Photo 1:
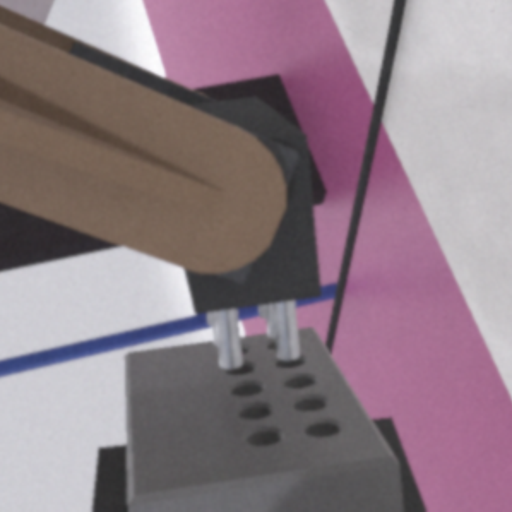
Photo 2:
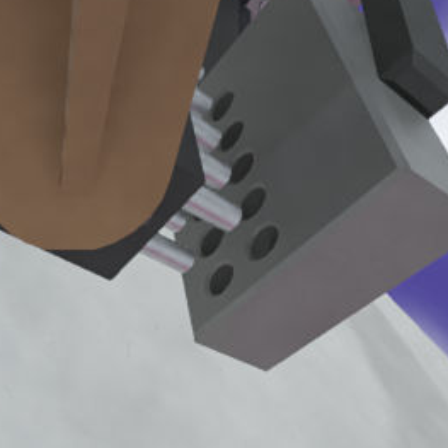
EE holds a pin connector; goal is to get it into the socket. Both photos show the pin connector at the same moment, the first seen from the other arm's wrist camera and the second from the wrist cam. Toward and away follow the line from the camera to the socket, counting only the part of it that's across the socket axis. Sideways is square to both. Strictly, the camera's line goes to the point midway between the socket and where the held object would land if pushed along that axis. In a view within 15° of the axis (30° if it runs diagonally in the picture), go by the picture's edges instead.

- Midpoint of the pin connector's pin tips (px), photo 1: (244, 318)
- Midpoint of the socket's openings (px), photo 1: (273, 384)
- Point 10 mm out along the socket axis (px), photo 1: (266, 320)
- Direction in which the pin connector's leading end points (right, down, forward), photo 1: [0.10, 0.99, 0.13]
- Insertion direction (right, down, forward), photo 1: [0.10, 0.99, 0.11]
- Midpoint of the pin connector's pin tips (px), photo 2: (192, 164)
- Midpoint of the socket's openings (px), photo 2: (219, 187)
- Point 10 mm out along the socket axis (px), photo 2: (169, 159)
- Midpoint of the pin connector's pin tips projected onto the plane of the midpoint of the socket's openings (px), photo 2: (239, 190)
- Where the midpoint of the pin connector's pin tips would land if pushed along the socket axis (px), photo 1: (249, 376)
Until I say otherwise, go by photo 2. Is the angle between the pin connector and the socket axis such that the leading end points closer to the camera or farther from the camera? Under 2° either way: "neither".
neither
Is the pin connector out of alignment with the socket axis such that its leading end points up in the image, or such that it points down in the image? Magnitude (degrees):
0.9° down
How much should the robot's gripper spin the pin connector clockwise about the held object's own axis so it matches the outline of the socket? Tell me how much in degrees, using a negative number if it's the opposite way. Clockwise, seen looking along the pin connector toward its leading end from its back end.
0.0
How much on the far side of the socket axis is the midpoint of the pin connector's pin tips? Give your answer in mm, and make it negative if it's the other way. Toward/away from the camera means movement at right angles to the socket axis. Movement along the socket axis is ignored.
-5
